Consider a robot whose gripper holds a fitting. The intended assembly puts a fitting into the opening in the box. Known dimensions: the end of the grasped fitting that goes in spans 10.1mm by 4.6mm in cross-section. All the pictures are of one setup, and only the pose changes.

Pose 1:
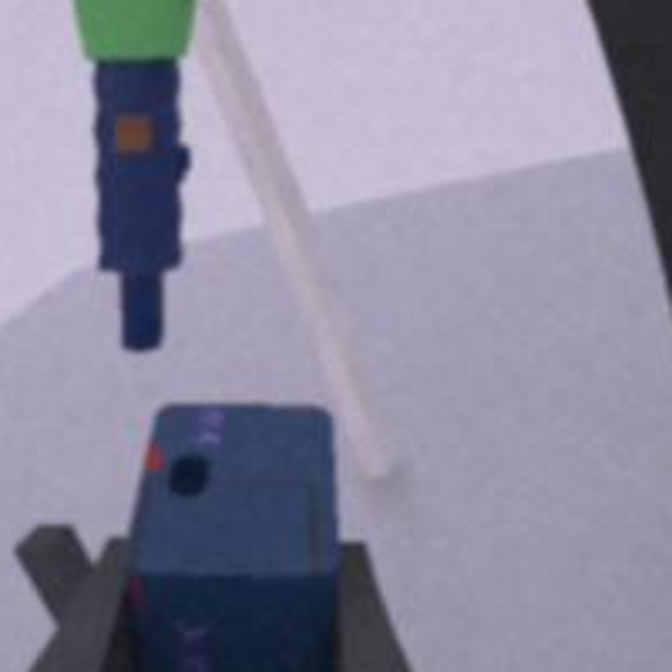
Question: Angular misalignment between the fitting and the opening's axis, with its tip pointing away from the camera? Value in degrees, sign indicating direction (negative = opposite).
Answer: -11
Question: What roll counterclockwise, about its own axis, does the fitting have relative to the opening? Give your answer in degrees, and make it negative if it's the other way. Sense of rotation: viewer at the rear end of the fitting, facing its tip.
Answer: 2
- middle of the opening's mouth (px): (189, 474)
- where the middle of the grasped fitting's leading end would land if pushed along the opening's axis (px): (155, 529)

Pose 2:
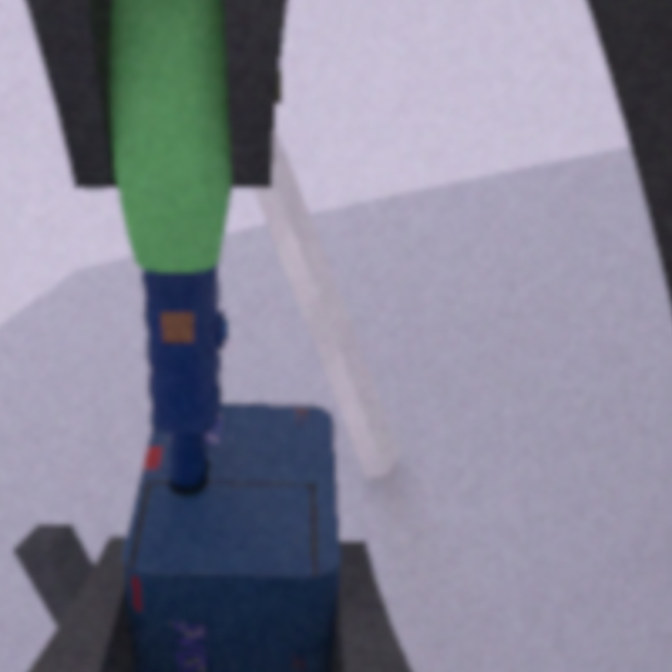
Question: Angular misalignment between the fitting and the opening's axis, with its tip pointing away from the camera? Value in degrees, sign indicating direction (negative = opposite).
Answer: 0
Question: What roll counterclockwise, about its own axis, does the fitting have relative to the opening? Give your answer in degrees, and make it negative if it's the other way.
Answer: 0
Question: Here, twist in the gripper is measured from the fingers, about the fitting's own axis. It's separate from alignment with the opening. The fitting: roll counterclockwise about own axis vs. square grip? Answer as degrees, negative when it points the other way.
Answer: 0
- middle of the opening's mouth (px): (189, 474)
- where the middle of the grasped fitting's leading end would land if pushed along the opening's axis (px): (189, 474)

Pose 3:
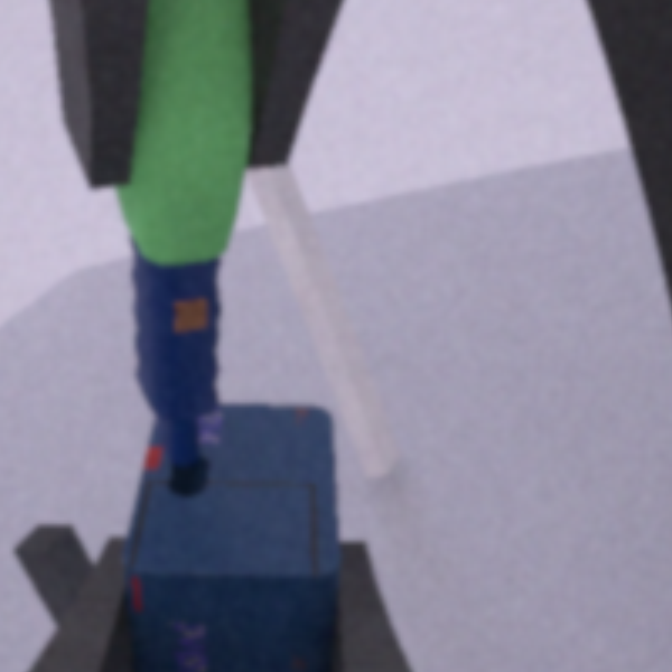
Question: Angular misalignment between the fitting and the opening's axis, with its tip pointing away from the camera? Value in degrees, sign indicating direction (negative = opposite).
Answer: 6
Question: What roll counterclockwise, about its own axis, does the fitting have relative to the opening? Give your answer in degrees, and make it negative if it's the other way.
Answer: 22
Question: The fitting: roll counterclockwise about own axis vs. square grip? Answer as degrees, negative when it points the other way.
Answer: 0
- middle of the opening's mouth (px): (189, 474)
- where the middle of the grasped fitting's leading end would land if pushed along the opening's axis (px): (179, 474)

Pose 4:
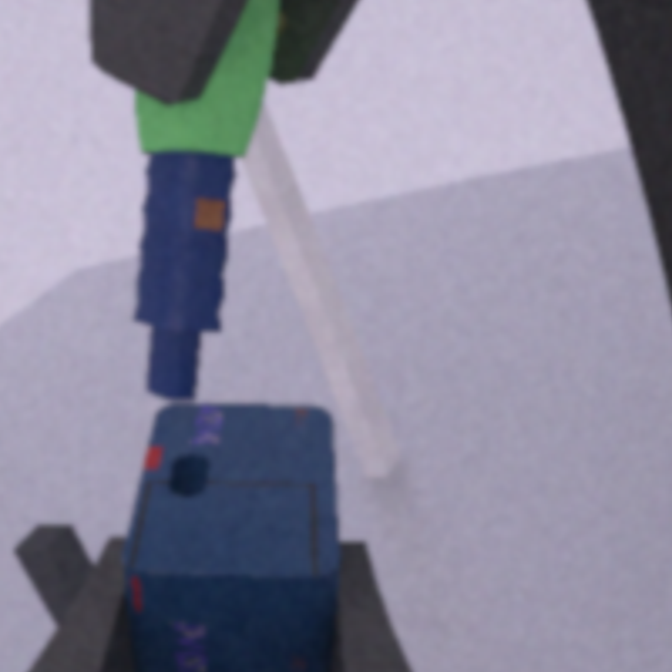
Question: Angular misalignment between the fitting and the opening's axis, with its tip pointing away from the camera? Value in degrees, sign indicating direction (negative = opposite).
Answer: -21
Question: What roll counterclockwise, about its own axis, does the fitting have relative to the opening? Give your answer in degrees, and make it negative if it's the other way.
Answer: 31
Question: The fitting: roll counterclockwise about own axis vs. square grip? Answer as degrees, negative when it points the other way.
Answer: -23
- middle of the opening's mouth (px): (189, 474)
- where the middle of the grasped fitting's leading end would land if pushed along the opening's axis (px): (173, 470)

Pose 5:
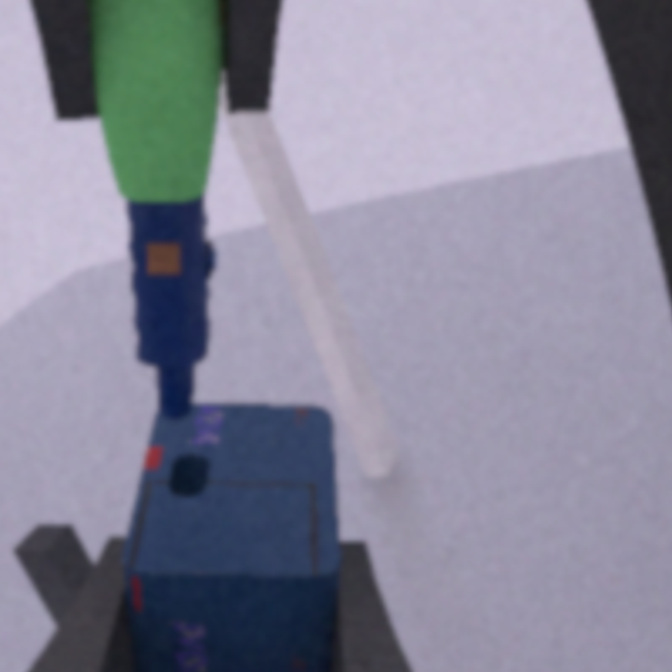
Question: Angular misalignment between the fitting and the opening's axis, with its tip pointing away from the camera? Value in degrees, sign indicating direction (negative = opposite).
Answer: 5
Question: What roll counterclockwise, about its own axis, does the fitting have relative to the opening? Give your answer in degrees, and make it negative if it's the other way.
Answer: 1
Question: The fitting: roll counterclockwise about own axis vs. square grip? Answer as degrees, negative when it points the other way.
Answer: -6
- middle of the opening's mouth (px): (189, 474)
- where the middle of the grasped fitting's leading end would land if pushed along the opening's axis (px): (180, 468)

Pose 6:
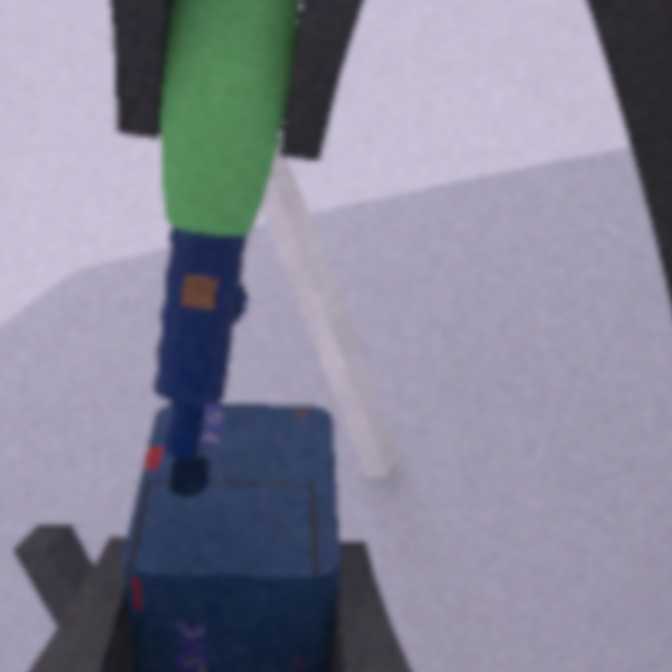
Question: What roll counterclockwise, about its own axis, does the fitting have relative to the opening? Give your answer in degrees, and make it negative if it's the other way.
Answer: -1
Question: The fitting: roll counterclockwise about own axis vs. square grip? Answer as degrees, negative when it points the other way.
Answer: 0
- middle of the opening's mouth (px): (189, 474)
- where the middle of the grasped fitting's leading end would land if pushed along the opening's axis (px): (185, 485)
